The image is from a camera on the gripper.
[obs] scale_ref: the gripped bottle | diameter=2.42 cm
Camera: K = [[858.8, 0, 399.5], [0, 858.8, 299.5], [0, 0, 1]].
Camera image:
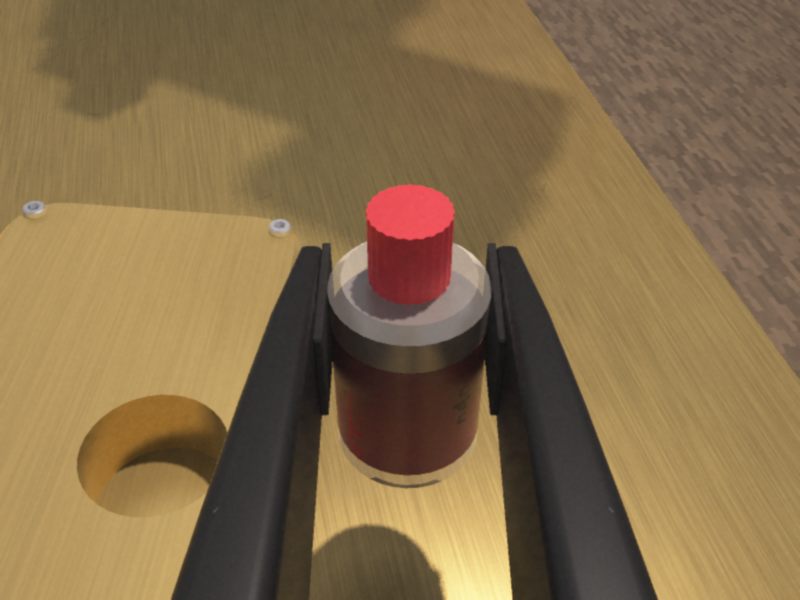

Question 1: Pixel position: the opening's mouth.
(154, 452)
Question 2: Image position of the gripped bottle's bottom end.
(407, 436)
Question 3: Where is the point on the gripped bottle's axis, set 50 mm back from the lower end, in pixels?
(410, 214)
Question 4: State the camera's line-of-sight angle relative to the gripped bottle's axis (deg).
37°
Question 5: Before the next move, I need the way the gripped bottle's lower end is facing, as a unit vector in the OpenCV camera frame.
[0.00, 0.72, 0.69]
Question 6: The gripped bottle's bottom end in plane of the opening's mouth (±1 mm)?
yes
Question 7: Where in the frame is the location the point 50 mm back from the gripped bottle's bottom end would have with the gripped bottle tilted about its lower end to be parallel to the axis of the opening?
(431, 215)
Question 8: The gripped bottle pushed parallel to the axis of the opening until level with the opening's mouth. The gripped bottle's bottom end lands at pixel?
(407, 439)
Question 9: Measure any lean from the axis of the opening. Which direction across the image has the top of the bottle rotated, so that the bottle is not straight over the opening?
Left
